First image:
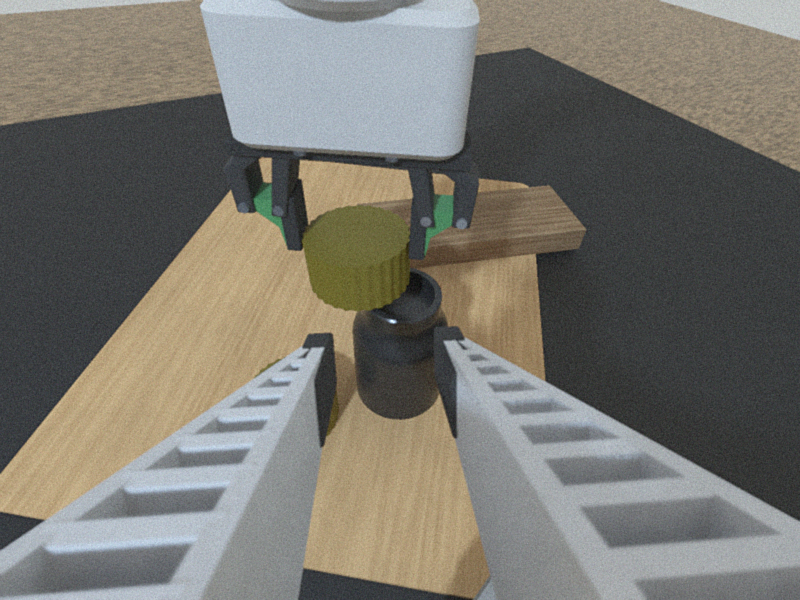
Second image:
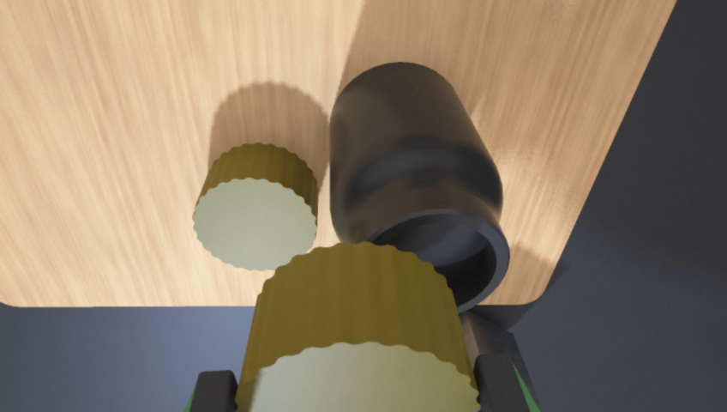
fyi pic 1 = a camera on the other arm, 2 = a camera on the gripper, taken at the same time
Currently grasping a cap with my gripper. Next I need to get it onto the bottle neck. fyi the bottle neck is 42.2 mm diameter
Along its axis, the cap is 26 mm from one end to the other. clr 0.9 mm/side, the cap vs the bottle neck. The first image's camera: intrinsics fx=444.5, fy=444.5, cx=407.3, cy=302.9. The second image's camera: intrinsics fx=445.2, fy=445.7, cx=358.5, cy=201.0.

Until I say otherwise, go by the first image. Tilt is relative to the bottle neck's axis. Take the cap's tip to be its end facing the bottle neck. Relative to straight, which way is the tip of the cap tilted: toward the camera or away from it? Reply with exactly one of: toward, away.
toward
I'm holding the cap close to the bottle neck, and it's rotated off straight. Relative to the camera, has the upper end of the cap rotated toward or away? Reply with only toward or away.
away
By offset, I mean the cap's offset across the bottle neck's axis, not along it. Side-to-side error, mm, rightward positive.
-21.3 mm
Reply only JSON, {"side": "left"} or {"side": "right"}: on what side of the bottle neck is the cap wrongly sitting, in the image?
{"side": "left"}
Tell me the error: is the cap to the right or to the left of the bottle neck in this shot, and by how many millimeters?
To the left, 21.3 millimeters
